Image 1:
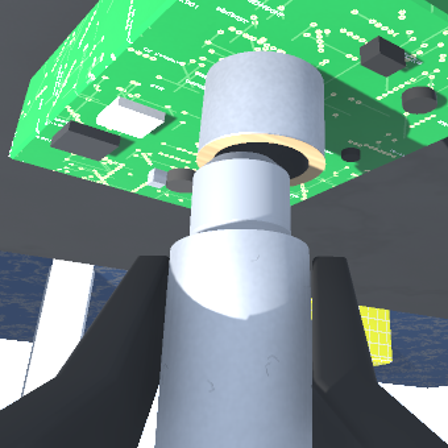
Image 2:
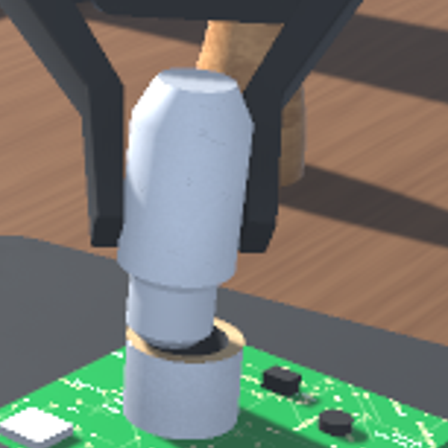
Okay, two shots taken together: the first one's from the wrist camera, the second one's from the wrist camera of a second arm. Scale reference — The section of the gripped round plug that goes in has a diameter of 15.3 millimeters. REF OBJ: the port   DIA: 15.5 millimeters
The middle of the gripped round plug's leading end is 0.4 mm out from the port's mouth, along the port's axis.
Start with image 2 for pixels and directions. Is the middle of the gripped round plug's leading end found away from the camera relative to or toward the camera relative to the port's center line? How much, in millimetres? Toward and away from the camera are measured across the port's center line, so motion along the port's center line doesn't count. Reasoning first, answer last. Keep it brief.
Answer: Image 2: leading end at [167, 335], port at [185, 337]
Image 1: leading end at [241, 166], port at [261, 163]
Let g be the gap along the axis, d the offset away from image 2's camera, and s the offset to the right in image 2
s ≈ -3.1 mm
In image 2 it looks 0.1 mm out along the axis: 0.91 g + 0.43 d = 0.1
In image 1 it looks 0.6 mm out along the axis: 0.91 g - 0.42 d + 0.01 s = 0.6
Solving: g = 0.4 mm, d = -0.6 mm
=> toward, 0.6 mm
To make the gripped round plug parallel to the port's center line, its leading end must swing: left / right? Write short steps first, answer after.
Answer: Leading end at [167, 335]
30 mm back along its center line: [185, 178]
If it were straight, that would be at [178, 178]
The difference has a component of 7.3 px right
At about 5.86 px/mm, that's 7.3 / 5.86 = 1.2 mm
Its rear end leans asin(1.2 / 30) = 2° that way, so its leading end points left
=> right
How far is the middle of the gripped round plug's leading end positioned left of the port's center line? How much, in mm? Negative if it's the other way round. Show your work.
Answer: Leading end at [167, 335], port at [185, 337]
Gap along the axis ≈ 0.4 mm
Pushed straight in, it lands at [167, 337]
Its miss has a component of 17.6 px left
Scale that way ≈ 5.69 px/mm
Offset = 17.6 / 5.69 = 3.1 mm
=> 3.1
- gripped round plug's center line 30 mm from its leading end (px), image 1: [237, 369]
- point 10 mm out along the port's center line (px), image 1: [258, 223]
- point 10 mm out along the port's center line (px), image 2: [188, 285]
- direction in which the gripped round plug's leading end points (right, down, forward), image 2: [-0.06, 0.94, 0.32]
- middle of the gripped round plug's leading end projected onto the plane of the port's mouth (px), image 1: [242, 164]
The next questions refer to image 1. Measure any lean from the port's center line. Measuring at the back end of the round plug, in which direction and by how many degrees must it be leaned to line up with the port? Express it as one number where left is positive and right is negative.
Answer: +2°
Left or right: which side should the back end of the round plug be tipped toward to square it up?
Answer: Left
